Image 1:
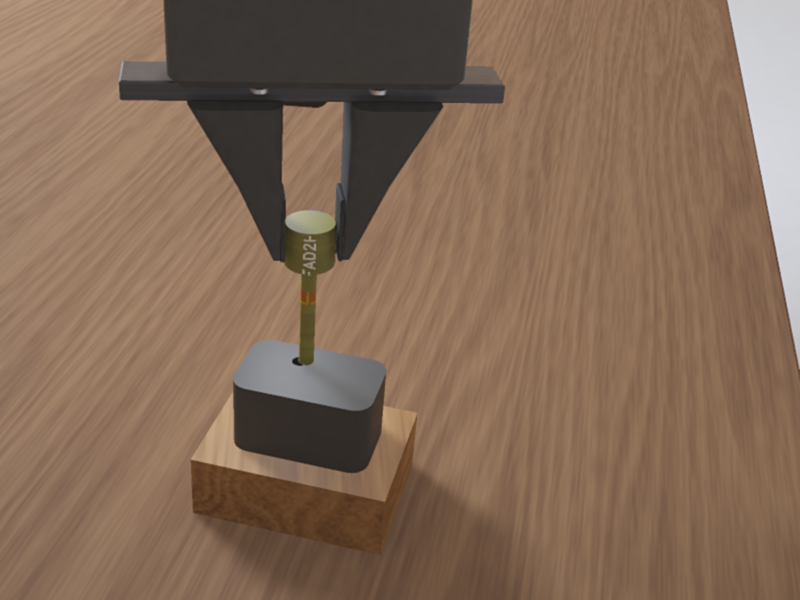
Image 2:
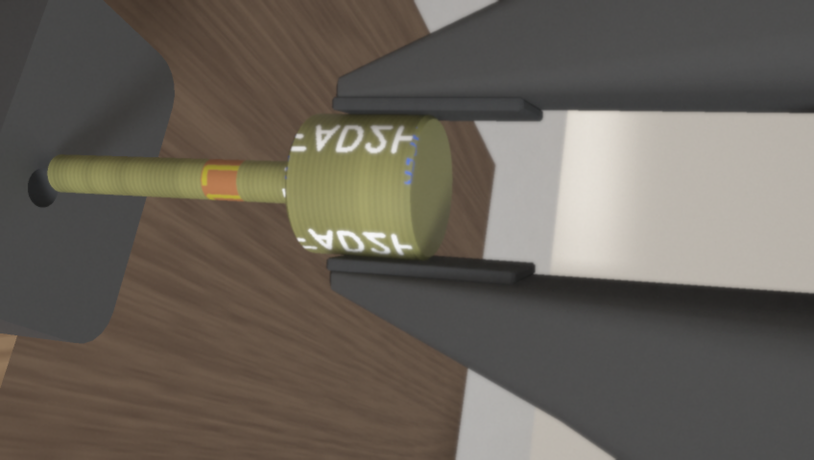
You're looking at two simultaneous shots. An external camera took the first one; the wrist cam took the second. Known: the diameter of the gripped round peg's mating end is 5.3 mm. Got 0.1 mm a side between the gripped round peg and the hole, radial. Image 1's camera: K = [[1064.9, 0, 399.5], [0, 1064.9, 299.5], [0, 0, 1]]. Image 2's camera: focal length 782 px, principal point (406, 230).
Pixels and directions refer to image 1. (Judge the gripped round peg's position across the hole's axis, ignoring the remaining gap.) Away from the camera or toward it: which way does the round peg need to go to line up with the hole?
away
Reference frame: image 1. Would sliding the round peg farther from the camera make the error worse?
No
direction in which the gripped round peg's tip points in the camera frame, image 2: [-0.94, -0.06, 0.33]
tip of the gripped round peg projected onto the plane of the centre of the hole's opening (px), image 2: (53, 172)
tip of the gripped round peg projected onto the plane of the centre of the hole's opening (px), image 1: (306, 364)
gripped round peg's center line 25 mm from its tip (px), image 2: (213, 179)
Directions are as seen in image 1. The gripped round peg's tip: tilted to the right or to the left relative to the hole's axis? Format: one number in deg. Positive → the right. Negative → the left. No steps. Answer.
0
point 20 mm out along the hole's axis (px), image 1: (300, 313)
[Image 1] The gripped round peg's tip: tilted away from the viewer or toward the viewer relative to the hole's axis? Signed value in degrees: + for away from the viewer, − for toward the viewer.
0
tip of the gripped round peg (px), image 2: (60, 173)
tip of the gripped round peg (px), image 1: (306, 361)
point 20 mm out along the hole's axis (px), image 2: (164, 193)
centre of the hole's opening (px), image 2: (43, 187)
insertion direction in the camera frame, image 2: [-0.94, -0.06, 0.33]
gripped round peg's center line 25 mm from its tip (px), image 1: (308, 300)
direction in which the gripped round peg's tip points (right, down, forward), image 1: [-0.07, 0.85, 0.53]
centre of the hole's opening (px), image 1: (299, 361)
